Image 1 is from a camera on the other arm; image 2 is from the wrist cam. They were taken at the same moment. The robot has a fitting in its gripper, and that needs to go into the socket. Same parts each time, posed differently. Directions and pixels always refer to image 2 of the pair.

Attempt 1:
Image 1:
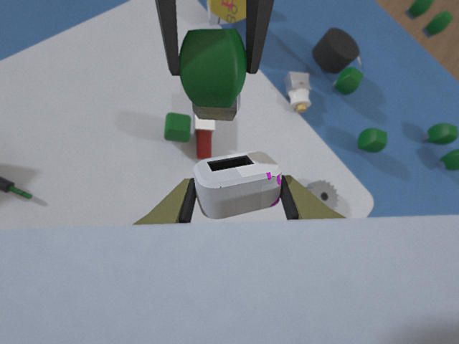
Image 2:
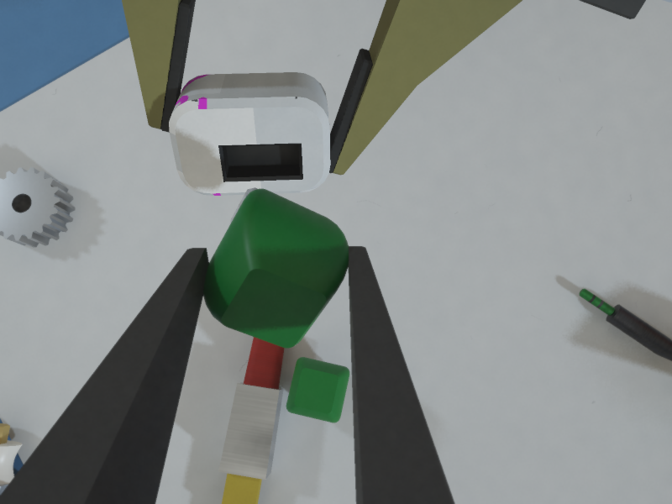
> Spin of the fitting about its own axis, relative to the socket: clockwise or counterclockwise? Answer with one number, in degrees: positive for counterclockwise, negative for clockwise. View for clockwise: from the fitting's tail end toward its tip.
-30.5
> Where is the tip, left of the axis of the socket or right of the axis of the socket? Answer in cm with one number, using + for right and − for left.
0.42
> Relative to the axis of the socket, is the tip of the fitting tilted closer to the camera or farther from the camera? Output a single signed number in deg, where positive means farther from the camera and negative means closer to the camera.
2.3

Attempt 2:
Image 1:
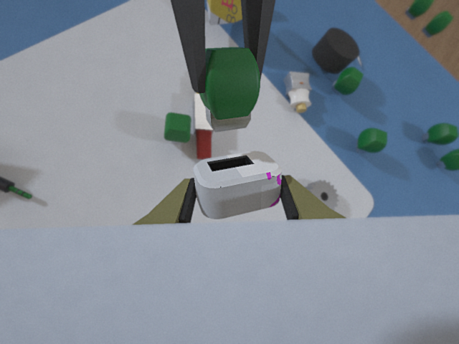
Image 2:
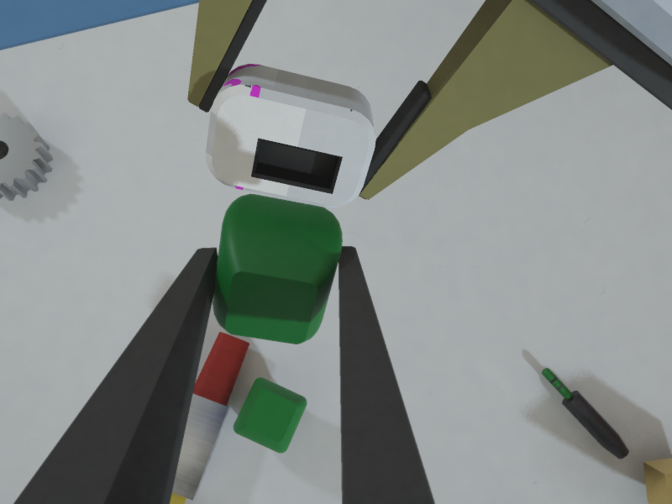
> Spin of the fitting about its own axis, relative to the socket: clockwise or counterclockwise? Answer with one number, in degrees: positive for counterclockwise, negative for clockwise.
1.4
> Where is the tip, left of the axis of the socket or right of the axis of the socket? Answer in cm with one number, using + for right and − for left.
-0.13
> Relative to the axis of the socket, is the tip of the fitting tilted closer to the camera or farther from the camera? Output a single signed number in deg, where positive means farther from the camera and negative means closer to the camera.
0.0
